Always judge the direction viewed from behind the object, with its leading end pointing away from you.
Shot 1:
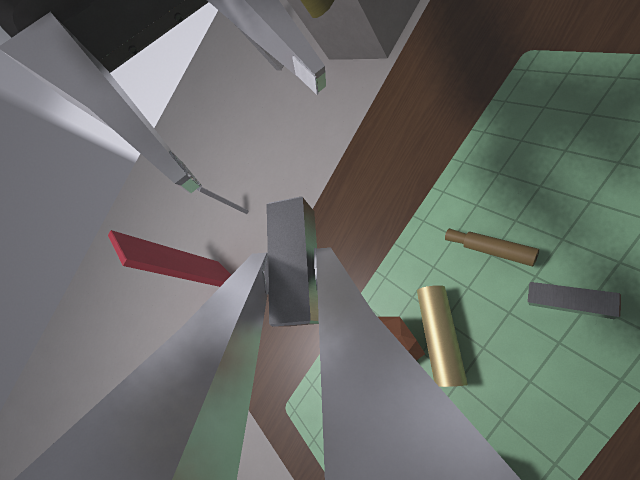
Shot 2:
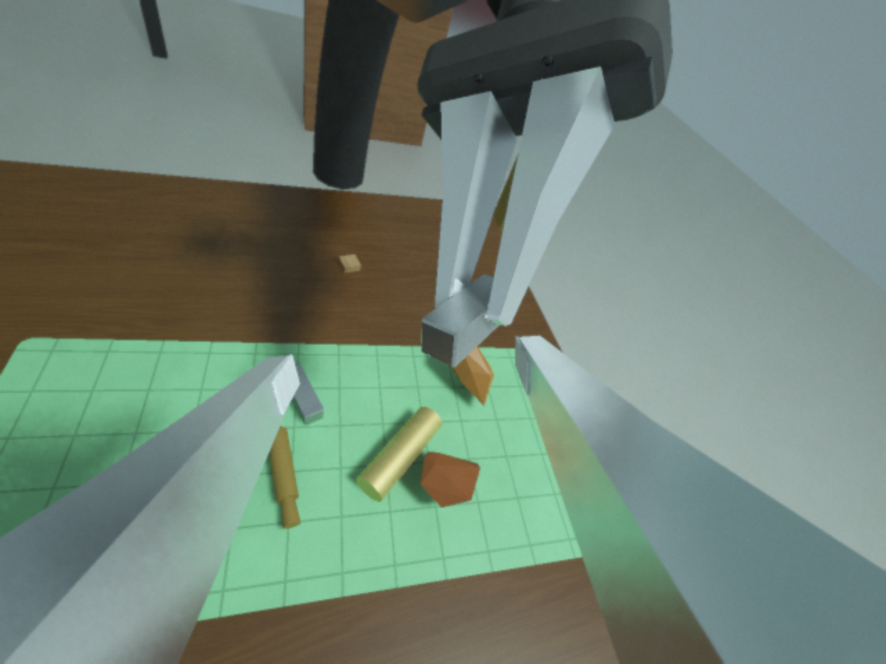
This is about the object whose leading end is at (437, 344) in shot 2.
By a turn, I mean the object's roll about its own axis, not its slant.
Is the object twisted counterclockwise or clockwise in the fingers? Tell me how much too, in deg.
15° counterclockwise
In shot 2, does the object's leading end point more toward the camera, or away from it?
toward
